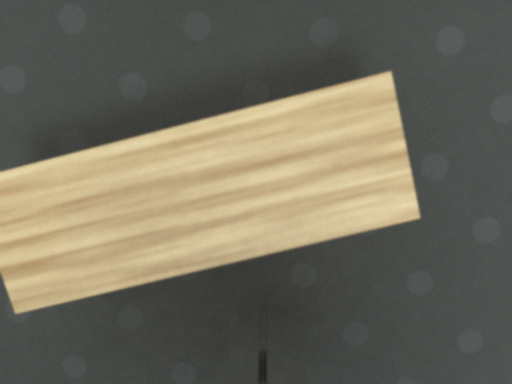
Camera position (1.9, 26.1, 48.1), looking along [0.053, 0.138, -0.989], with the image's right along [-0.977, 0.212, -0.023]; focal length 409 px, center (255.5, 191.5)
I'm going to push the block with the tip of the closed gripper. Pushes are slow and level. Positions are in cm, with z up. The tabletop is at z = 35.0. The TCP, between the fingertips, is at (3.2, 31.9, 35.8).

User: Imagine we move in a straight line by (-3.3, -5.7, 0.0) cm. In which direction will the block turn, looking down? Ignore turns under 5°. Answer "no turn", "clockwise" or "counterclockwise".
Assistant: counterclockwise

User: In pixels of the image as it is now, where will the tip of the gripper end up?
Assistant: (331, 118)
